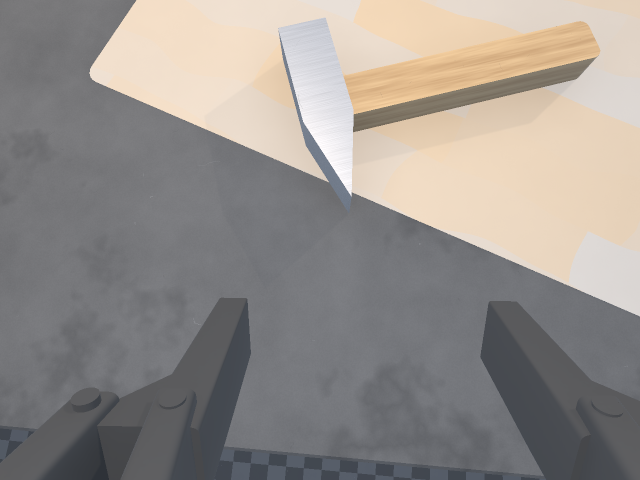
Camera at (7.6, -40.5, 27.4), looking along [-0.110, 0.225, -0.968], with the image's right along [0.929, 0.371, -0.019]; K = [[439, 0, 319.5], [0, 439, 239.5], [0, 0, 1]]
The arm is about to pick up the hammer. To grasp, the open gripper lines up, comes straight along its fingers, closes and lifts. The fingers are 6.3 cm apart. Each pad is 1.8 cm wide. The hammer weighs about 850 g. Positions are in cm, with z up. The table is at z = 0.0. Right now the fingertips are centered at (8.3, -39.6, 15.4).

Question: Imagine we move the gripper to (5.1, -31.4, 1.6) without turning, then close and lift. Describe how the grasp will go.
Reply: It swings in the fingers, since they grip too far from its center of mass.

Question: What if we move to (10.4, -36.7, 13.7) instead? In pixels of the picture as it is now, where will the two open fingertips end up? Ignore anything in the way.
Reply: (354, 267) and (556, 269)

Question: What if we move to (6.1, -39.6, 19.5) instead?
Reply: (100, 269) and (444, 273)

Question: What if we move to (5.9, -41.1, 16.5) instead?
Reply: (125, 345) and (384, 349)
